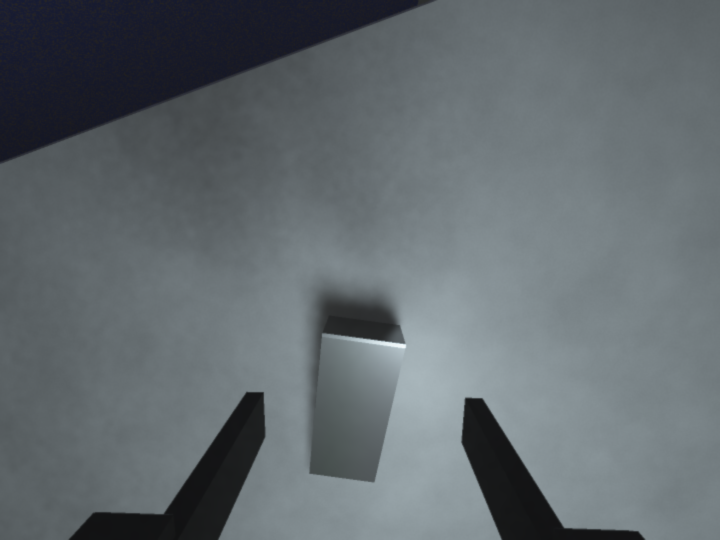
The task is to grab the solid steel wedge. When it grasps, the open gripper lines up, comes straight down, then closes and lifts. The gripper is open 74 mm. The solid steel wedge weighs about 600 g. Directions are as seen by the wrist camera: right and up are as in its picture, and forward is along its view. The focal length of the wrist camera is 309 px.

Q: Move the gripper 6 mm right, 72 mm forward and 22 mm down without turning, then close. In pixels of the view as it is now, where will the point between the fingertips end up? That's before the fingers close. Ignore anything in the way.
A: [371, 395]

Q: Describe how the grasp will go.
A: It's held firmly, and lifts cleanly.

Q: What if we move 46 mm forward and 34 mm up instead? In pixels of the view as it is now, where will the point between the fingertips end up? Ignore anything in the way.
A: [362, 308]

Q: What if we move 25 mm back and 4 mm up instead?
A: [364, 440]

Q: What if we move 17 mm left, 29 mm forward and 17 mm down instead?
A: [327, 422]

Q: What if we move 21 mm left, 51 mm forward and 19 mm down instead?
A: [323, 405]

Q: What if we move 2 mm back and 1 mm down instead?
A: [363, 419]
